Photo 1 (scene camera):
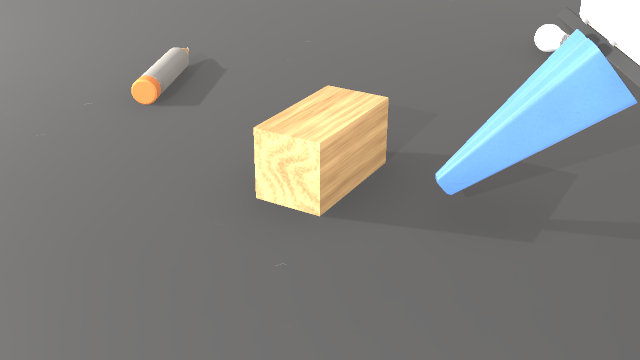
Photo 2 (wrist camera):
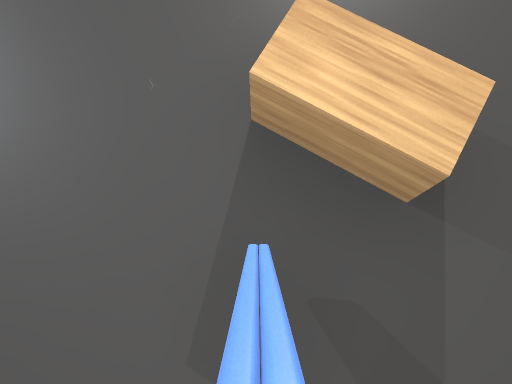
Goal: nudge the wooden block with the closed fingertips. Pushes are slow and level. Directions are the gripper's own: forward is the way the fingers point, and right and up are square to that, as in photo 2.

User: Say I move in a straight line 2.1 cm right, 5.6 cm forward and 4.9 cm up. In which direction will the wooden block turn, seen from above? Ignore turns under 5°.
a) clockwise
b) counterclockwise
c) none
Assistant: a

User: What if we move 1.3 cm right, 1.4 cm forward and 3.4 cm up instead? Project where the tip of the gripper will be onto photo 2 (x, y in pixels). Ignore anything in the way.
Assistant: (296, 144)

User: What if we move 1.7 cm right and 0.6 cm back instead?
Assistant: (309, 264)

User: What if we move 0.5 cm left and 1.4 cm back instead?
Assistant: (242, 284)

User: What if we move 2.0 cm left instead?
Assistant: (199, 254)
